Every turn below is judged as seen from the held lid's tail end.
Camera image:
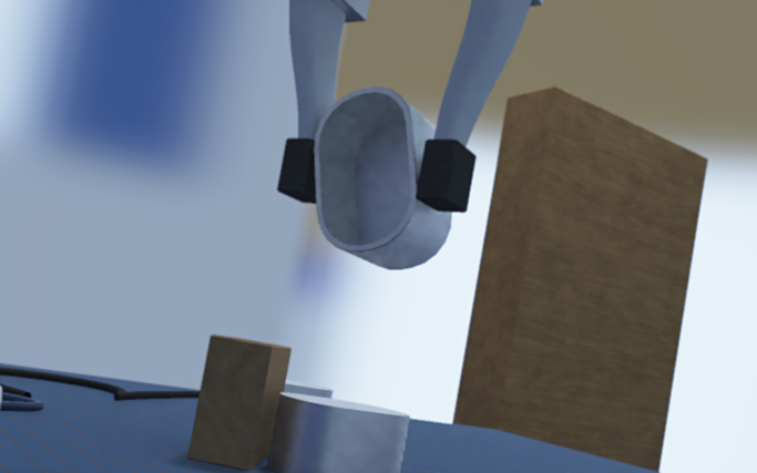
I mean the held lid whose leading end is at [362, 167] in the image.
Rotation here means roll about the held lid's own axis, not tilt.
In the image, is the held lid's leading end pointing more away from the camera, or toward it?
toward

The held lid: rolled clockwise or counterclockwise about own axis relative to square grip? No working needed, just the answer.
clockwise
